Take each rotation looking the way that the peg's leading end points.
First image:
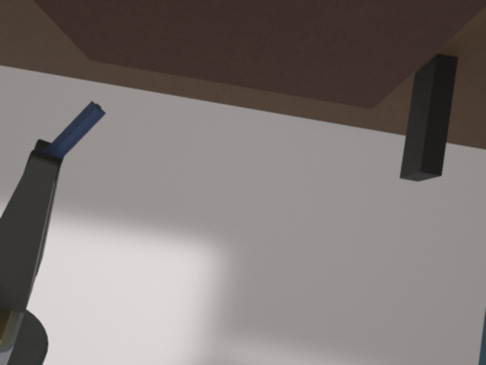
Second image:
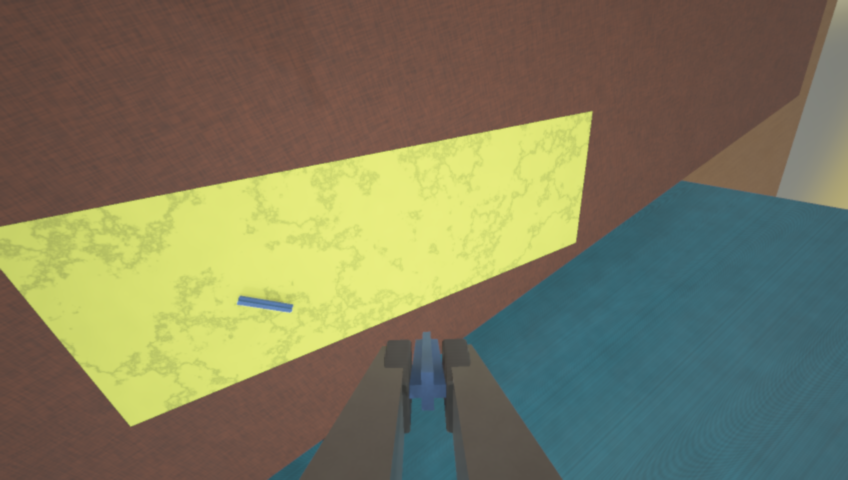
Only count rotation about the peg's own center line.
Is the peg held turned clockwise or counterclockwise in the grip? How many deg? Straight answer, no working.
0°
